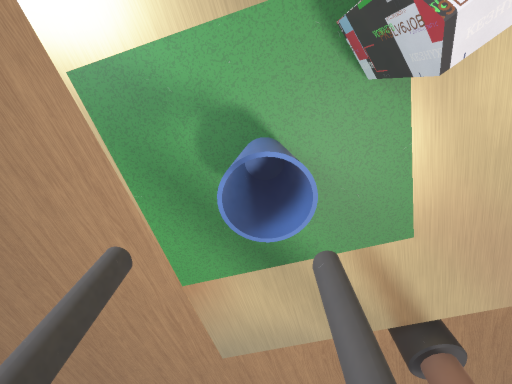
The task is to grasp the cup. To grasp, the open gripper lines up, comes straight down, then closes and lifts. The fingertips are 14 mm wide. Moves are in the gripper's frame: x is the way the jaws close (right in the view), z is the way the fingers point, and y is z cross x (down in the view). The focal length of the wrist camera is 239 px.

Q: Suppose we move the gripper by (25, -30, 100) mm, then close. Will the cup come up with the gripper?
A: No.

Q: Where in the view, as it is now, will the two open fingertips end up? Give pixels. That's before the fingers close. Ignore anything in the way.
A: (218, 144) and (323, 146)
